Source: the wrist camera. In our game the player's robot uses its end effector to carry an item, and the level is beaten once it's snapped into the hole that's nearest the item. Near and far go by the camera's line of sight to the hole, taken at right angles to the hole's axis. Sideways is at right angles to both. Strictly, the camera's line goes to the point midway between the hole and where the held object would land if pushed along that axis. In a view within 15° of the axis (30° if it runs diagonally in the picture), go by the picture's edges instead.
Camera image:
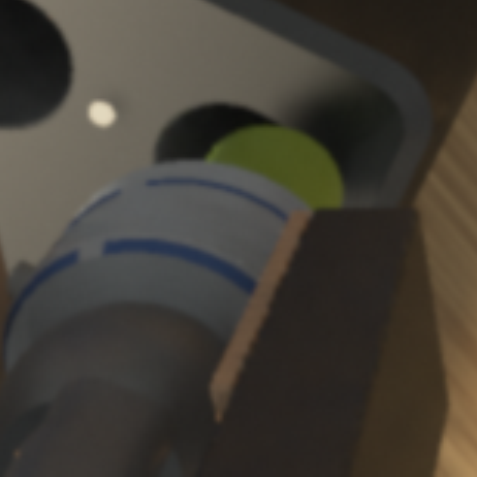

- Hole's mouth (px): [231, 172]
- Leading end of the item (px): [275, 184]
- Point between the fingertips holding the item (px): [166, 311]
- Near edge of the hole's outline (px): [271, 121]
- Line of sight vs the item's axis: 36 deg
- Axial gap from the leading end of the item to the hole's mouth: 2.7 mm
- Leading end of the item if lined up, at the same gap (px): [216, 191]
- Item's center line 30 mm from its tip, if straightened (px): [80, 439]
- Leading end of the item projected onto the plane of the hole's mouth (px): [289, 165]
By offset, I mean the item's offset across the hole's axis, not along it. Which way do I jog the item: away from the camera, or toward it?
away
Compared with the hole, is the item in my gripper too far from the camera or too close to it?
It's too close to the camera.
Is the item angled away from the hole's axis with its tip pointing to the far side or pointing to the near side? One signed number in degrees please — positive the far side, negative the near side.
+3
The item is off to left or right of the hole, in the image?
Right
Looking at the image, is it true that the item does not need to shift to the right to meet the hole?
Yes
